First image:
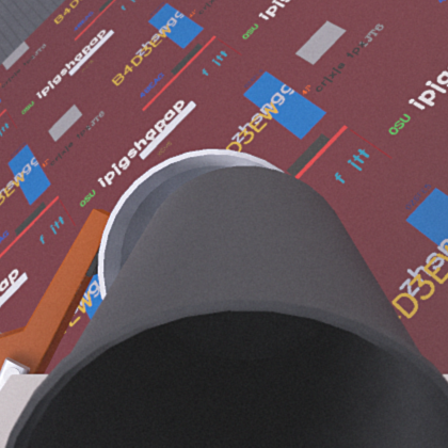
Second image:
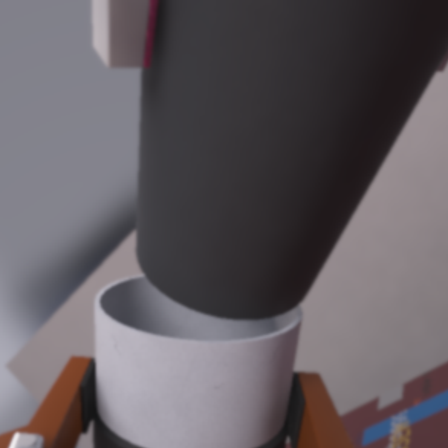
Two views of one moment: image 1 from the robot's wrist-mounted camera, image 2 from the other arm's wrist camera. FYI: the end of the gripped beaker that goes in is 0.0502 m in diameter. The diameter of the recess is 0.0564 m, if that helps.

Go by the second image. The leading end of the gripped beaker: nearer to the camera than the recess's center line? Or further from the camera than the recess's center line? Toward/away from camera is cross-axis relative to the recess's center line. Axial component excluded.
Further
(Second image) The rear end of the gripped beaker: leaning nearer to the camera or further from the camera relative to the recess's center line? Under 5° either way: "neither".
Nearer
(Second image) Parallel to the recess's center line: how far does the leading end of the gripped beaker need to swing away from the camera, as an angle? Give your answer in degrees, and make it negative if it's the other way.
-21
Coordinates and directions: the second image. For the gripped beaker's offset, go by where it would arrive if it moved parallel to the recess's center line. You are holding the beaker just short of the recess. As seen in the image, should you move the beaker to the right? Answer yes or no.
No
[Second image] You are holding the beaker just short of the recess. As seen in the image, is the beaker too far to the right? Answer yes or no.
Yes
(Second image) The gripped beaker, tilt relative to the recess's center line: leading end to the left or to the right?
Left
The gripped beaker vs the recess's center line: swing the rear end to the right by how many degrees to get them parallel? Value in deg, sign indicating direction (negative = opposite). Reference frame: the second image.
-8
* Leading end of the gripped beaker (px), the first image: (245, 266)
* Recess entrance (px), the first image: (215, 264)
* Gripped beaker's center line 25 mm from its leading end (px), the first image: (245, 319)
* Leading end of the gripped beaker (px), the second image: (224, 258)
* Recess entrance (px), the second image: (197, 301)
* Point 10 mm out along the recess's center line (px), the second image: (200, 267)
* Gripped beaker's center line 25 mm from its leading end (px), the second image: (247, 177)
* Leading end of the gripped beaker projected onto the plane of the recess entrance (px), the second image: (220, 299)
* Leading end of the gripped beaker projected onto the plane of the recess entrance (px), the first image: (243, 264)
